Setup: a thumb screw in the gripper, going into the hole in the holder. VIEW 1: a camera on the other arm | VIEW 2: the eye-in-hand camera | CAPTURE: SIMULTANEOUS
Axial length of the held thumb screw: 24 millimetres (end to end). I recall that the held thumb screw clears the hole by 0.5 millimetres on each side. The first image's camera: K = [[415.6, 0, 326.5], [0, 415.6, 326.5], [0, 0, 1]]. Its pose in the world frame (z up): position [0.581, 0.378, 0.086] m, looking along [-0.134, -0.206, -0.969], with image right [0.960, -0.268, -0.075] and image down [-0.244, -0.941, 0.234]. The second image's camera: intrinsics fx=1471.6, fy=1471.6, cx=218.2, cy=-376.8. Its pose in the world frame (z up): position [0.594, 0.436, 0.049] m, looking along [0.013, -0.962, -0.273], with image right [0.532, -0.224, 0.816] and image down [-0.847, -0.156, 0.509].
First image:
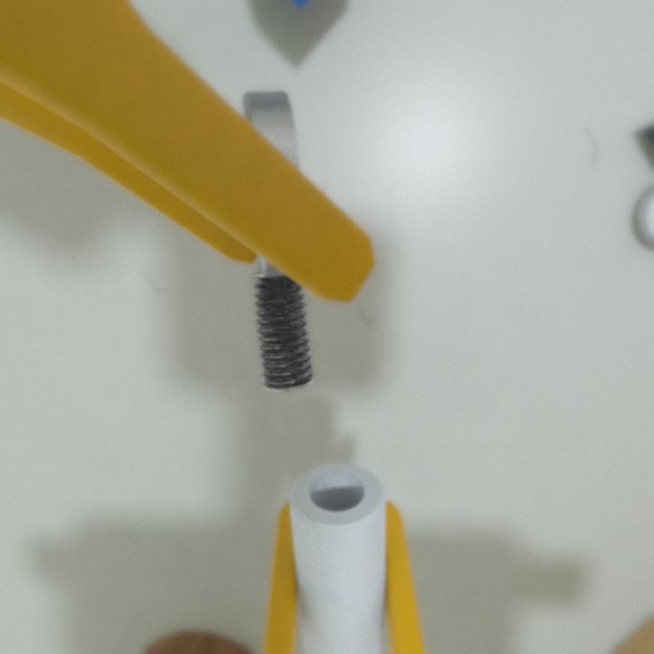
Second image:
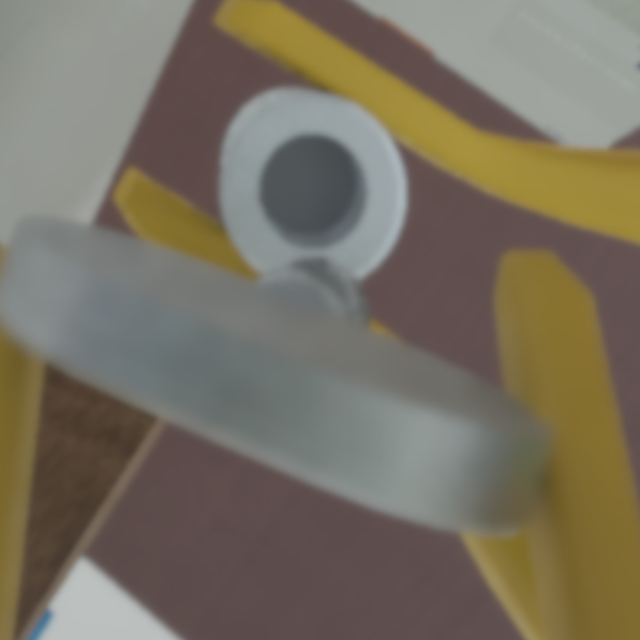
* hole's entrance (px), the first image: (336, 490)
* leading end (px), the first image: (288, 384)
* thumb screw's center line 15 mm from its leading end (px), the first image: (271, 219)
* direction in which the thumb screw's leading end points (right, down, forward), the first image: [0.08, 0.98, 0.17]
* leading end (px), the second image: (317, 315)
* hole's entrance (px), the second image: (313, 190)
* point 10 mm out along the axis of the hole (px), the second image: (324, 206)
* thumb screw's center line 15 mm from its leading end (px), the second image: (271, 355)
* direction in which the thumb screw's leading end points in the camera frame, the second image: [0.17, 0.34, 0.93]
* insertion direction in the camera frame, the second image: [0.01, 0.29, 0.96]
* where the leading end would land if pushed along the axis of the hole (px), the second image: (302, 275)
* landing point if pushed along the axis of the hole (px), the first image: (298, 503)
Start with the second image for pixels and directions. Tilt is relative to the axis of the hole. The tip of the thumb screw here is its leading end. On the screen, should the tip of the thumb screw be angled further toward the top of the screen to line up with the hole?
Yes
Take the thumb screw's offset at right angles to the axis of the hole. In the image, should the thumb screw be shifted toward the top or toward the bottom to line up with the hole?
Toward the top
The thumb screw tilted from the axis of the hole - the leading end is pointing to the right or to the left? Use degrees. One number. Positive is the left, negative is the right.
-9
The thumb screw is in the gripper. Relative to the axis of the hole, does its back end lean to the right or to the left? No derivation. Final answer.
left
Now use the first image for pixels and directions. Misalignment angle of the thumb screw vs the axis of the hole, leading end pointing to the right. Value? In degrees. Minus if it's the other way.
1
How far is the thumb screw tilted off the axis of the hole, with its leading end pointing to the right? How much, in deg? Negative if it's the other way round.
1
